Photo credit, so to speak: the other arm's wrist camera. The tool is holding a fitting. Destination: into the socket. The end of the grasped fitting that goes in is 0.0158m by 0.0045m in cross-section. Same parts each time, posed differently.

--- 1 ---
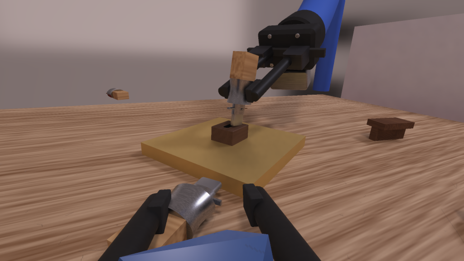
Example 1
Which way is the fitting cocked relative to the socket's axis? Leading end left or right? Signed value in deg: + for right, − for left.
-5
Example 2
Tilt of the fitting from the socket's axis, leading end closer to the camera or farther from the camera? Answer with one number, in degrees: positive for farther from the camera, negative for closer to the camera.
-6
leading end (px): (236, 125)
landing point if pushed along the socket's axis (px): (236, 126)

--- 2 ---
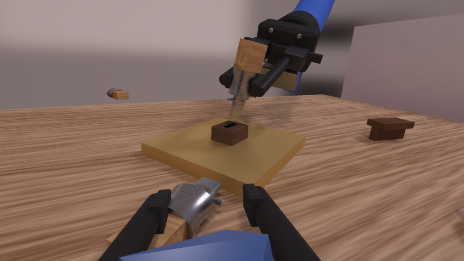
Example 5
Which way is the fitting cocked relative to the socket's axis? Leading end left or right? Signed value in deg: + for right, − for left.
-11
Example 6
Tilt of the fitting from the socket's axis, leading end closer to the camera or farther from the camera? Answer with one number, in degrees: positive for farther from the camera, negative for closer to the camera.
3
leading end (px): (235, 115)
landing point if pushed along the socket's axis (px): (235, 126)

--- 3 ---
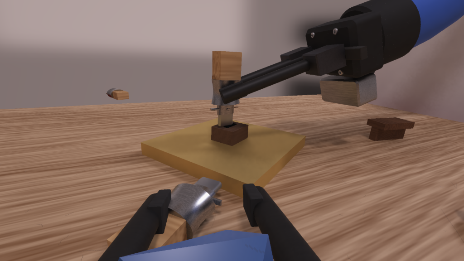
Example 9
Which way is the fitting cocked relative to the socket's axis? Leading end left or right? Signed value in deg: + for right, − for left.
0
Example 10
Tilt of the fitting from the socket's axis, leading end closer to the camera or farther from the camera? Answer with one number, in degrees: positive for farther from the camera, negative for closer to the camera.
0
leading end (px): (225, 124)
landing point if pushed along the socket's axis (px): (225, 126)

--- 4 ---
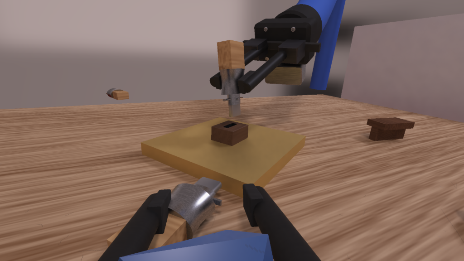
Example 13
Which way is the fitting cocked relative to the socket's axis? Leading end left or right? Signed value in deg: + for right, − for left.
6
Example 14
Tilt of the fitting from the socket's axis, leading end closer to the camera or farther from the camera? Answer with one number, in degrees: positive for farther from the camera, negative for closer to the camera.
-6
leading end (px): (235, 115)
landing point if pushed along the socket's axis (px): (234, 125)

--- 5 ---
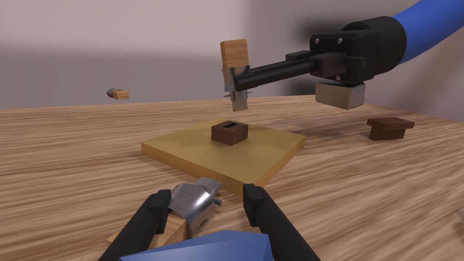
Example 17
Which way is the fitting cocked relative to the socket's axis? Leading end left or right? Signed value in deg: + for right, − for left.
9
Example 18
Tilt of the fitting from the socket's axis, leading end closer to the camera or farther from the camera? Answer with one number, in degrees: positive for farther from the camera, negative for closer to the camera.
0
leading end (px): (240, 110)
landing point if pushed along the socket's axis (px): (239, 121)

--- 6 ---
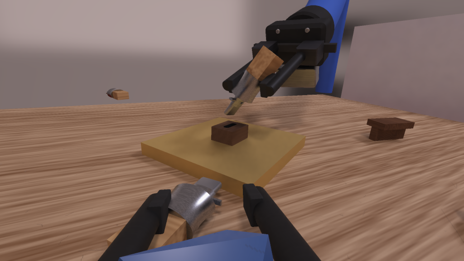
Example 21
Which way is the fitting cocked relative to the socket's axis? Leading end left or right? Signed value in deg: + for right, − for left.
-33
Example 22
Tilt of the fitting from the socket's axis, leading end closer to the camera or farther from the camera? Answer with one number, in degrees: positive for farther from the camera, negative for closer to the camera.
9
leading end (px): (228, 113)
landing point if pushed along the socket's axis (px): (228, 126)

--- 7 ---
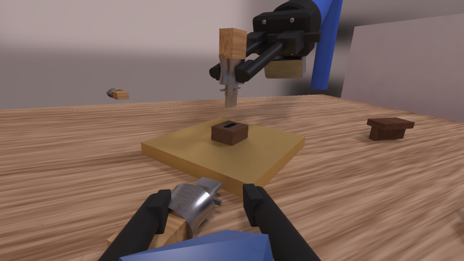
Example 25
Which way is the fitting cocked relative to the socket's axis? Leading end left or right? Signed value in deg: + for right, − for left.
0
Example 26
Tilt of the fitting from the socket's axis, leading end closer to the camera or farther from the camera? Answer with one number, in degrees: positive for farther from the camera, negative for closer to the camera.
0
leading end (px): (230, 106)
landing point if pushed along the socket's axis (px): (230, 125)

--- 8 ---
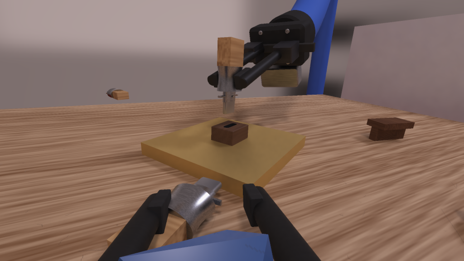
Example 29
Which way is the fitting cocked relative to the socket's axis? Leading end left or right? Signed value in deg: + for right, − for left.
0
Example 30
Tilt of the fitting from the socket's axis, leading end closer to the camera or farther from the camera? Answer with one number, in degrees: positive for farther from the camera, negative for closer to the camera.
-3
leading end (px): (228, 112)
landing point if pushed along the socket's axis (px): (228, 124)
